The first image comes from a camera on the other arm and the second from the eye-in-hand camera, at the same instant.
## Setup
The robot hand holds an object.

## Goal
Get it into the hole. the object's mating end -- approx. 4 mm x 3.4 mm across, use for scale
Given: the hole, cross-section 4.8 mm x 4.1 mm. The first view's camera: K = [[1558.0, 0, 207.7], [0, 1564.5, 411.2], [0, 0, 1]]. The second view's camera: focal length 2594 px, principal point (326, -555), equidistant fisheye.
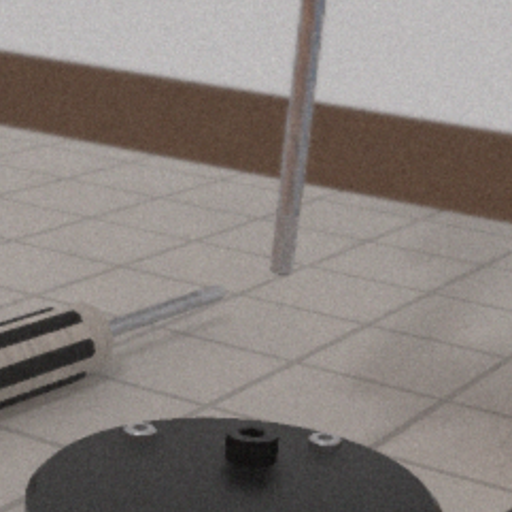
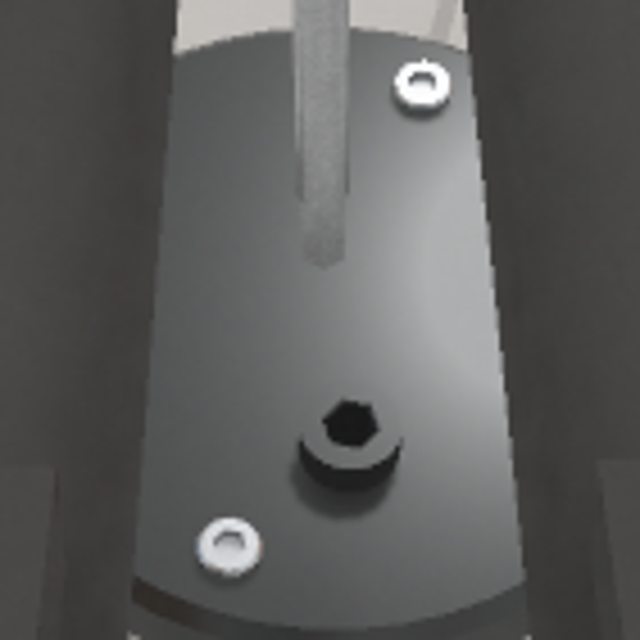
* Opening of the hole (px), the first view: (252, 432)
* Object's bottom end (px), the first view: (281, 272)
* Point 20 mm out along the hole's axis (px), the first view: (261, 321)
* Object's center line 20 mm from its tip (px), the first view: (295, 151)
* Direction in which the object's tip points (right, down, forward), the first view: [-0.10, 0.94, 0.33]
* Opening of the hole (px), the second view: (350, 423)
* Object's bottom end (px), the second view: (323, 249)
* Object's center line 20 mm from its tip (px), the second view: (322, 122)
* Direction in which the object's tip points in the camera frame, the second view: [0.01, 0.72, 0.69]
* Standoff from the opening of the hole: 29 mm
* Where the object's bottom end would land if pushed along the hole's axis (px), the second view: (316, 412)
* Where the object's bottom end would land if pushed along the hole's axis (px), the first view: (268, 437)

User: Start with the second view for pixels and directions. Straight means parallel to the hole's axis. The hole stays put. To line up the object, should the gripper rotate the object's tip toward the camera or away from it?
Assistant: Rotate the tip 2° toward the camera.

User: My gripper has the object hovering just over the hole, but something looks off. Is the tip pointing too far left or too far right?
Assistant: Too far right.

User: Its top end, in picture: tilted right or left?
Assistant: left

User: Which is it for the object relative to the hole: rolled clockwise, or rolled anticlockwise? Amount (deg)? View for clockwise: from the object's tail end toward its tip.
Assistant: Can't tell exactly from this view: probably between 26° clockwise and 2° anticlockwise. I'd look again from closer, or from another side.

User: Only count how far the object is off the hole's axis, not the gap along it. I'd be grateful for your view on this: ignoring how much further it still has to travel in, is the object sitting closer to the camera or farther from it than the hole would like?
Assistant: farther

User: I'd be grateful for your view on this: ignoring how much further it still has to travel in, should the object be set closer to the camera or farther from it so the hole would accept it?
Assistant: closer
